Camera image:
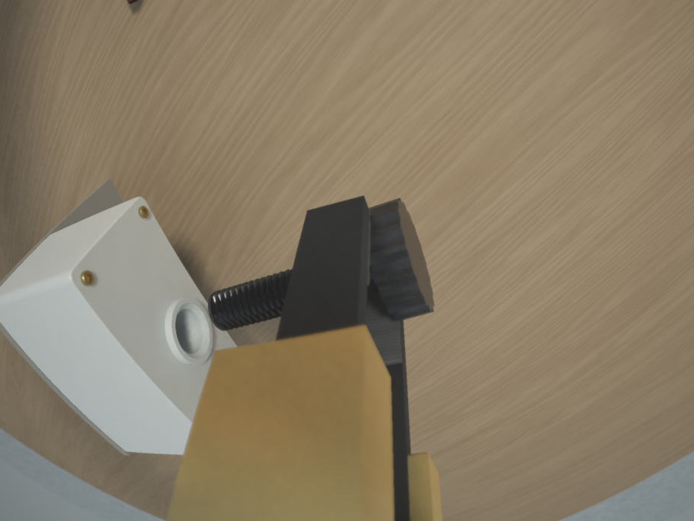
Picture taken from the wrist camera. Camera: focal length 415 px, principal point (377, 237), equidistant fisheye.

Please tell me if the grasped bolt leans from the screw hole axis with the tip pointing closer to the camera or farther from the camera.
Farther
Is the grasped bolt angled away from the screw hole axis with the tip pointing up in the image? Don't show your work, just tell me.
No
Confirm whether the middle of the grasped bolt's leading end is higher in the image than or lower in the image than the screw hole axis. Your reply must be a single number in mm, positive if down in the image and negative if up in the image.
-5.4
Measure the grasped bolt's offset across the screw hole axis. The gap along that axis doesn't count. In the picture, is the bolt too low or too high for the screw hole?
It's too high in the picture.
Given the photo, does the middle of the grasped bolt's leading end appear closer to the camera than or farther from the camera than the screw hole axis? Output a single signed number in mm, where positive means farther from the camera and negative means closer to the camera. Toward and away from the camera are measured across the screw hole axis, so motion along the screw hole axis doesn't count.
7.7
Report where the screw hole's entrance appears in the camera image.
(193, 330)
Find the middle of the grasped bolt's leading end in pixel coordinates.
(219, 311)
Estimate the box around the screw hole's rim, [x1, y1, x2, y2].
[178, 307, 206, 353]
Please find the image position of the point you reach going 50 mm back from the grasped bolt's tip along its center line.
(337, 278)
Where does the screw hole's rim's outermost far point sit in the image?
(205, 327)
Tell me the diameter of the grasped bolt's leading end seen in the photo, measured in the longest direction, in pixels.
38 px
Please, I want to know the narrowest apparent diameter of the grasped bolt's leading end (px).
21 px
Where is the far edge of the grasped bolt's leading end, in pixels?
(229, 309)
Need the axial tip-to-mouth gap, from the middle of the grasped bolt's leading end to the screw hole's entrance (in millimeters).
8.7 mm
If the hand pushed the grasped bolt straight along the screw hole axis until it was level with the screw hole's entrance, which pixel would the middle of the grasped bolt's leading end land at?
(201, 314)
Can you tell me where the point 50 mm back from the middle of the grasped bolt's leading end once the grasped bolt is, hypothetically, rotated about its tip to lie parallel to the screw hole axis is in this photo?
(341, 286)
